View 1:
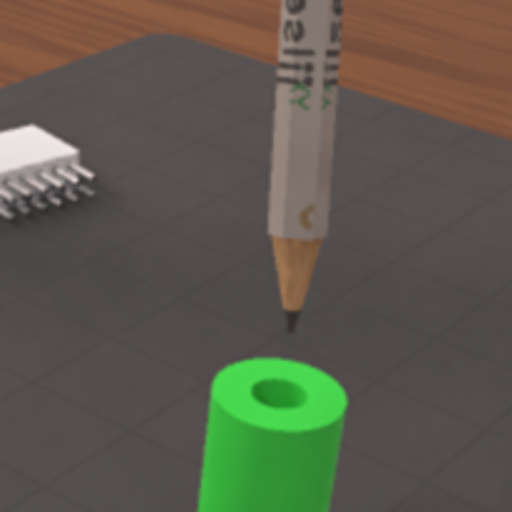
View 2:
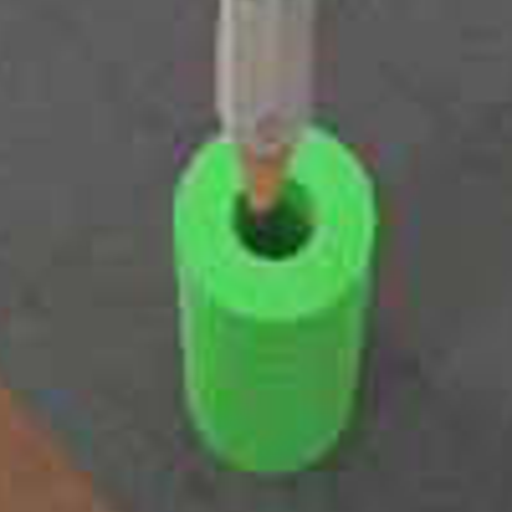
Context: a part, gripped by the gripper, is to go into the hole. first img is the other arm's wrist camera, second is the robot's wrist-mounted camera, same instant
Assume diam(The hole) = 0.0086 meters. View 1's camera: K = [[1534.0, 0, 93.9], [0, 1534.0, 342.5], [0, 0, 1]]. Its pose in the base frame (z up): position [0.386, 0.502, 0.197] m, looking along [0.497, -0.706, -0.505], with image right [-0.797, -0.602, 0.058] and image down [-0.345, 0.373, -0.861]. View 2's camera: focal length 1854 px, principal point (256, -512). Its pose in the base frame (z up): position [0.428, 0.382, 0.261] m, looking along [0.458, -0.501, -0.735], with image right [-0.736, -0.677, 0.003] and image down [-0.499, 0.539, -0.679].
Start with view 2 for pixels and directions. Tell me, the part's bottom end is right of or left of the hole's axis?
Left
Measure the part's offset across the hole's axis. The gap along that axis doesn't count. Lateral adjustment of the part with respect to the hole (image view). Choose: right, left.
Right
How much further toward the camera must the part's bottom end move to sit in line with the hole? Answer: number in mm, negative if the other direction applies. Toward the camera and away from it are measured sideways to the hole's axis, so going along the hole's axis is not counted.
-6.5
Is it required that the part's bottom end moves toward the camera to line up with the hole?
No
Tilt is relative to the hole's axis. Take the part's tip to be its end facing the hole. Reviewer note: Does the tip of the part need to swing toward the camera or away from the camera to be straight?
The tip needs to swing 18° away from the camera.
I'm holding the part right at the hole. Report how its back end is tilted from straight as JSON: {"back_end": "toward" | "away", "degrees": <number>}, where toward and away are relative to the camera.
{"back_end": "away", "degrees": 18}
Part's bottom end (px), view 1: (290, 332)
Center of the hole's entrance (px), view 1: (279, 393)
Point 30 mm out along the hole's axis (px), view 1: (304, 211)
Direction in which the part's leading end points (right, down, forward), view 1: [-0.04, 0.98, 0.22]
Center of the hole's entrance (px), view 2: (274, 216)
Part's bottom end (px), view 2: (261, 226)
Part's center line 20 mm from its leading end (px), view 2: (264, 69)
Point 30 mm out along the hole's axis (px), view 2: (277, 82)
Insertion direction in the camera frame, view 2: [0.00, 0.68, 0.73]
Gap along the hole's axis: 14.2 mm
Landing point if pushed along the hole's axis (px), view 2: (260, 282)
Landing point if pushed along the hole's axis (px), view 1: (278, 417)
